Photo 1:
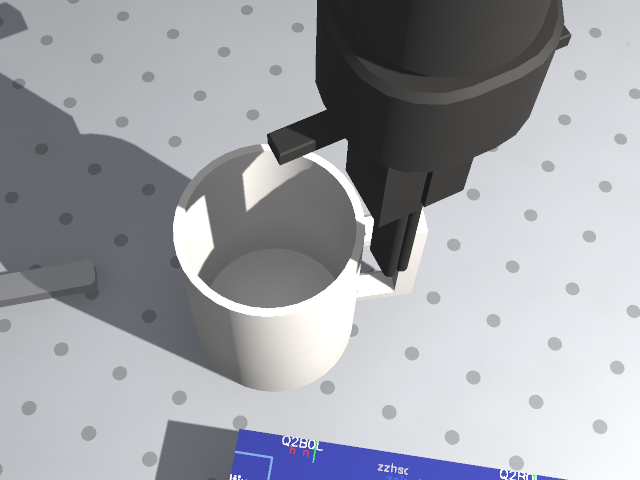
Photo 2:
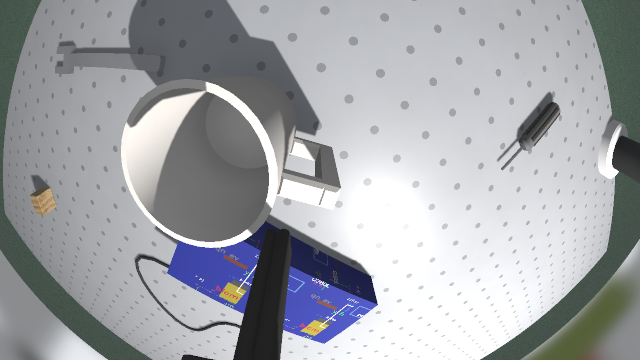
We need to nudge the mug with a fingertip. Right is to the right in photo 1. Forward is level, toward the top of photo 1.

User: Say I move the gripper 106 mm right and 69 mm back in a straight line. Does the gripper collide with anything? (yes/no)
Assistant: no
